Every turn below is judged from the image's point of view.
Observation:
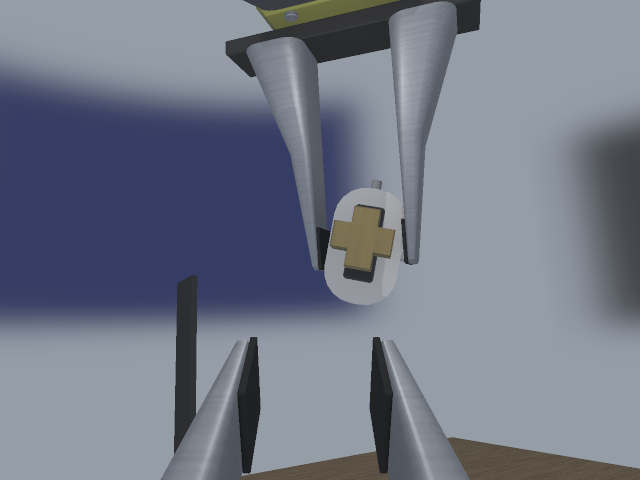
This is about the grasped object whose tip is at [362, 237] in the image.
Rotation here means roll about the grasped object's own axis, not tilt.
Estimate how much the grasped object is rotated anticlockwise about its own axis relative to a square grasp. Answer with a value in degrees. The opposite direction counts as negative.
-14
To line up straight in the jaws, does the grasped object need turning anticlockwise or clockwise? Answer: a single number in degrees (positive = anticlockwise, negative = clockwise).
14
